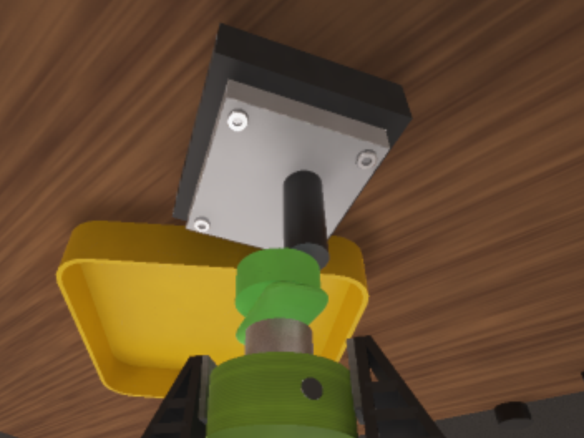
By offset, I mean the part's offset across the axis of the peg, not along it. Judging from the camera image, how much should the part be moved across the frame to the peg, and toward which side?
9.0 mm toward the right
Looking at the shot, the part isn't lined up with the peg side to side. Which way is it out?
Left
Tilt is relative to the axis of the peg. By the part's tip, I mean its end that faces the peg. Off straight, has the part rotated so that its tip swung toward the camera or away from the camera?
Toward the camera
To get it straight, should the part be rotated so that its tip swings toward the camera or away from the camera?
Away from the camera
